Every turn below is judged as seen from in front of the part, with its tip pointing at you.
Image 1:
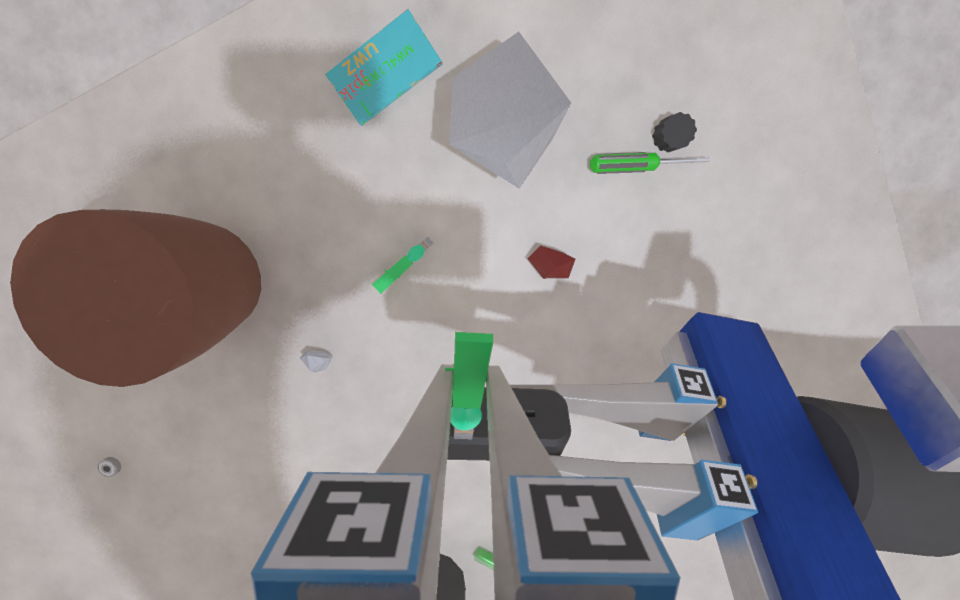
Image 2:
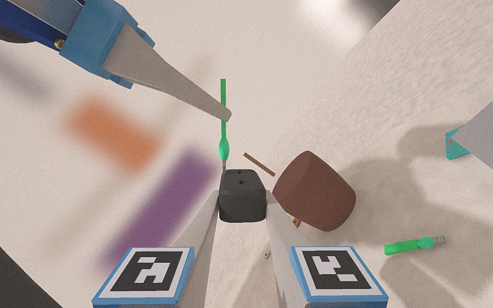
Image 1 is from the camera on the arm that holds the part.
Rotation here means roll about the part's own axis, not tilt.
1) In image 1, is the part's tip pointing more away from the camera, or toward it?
Away
